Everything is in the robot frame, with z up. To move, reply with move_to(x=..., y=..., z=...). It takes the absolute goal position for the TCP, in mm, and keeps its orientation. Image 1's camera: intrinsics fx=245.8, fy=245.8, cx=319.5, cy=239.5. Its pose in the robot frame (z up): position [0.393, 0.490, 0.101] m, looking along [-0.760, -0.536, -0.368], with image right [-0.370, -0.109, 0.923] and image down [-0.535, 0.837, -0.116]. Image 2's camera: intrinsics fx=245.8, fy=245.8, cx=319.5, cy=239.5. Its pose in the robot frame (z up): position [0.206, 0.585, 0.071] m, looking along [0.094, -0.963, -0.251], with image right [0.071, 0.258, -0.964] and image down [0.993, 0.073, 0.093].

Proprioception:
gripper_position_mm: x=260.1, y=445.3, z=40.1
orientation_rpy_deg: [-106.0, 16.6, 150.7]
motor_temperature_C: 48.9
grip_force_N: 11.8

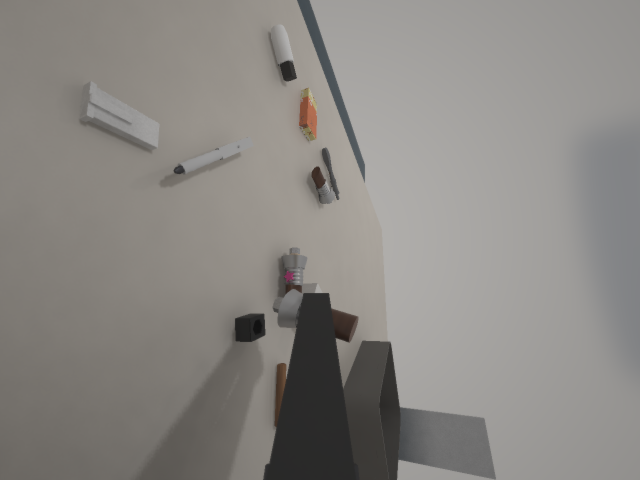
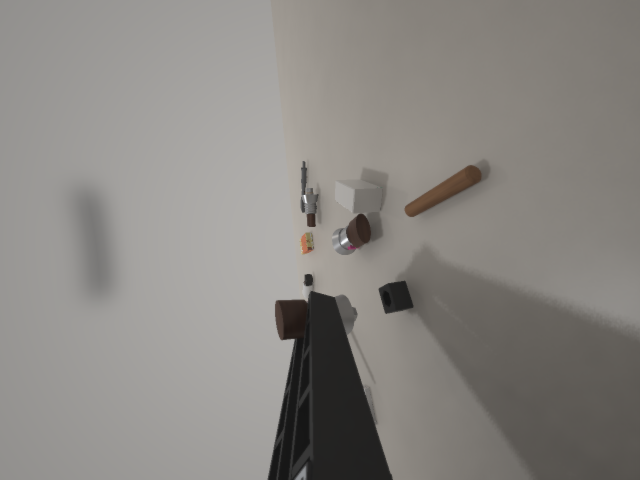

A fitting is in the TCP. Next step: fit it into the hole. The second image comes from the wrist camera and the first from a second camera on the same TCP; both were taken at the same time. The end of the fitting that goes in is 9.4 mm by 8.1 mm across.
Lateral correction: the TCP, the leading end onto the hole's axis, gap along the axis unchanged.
move_to(x=249.6, y=456.6, z=40.1)
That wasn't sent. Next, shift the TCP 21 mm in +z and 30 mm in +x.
move_to(x=290.1, y=445.3, z=61.1)
